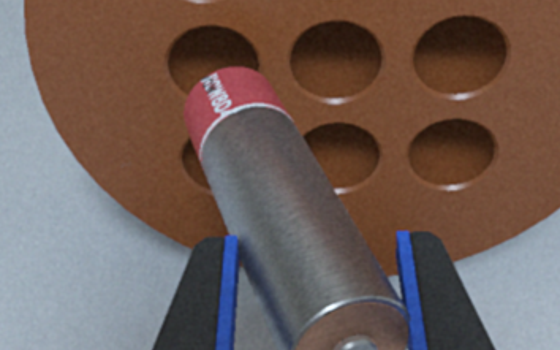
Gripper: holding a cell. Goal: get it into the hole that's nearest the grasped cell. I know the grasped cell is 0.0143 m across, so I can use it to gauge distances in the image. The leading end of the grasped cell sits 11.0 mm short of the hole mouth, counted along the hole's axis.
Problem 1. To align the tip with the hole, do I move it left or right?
left
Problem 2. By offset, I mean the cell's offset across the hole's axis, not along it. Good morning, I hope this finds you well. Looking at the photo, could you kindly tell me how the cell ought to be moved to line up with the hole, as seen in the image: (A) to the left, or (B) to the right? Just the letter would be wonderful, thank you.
A
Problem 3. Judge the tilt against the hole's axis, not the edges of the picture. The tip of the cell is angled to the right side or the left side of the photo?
It is angled to the left side.
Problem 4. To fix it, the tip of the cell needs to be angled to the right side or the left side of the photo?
It needs to be angled to the right side.
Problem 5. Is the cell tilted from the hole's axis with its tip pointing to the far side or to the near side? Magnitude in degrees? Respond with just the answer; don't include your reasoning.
6 degrees to the far side
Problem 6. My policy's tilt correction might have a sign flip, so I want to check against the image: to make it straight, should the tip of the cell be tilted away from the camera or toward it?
The tip should be tilted toward the camera.
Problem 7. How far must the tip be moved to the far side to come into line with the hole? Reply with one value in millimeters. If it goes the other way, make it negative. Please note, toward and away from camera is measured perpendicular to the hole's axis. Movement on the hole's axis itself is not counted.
0
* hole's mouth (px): [213, 67]
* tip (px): [229, 107]
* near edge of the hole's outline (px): [217, 28]
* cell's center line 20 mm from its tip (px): [268, 184]
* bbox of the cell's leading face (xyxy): [183, 65, 274, 147]
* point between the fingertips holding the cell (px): [316, 244]
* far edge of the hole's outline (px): [209, 104]
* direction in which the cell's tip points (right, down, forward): [-0.29, -0.51, 0.81]
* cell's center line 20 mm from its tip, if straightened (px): [220, 196]
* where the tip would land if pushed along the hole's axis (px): [233, 67]
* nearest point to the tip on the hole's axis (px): [207, 107]
